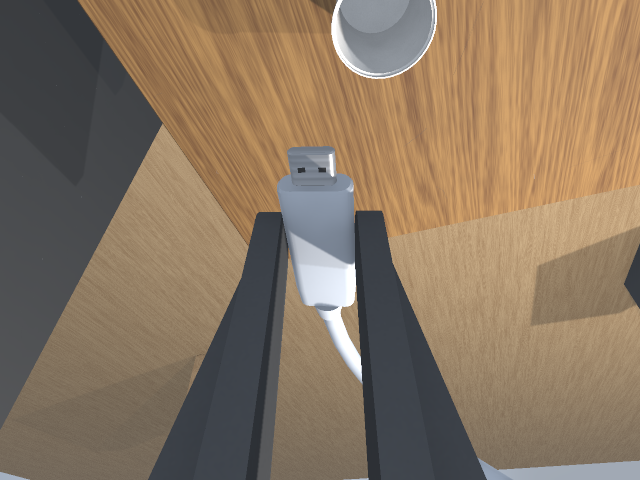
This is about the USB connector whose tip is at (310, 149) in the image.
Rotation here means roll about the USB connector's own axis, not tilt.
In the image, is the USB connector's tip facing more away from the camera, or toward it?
Toward
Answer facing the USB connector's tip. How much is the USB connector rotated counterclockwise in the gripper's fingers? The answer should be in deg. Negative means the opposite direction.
-4.5
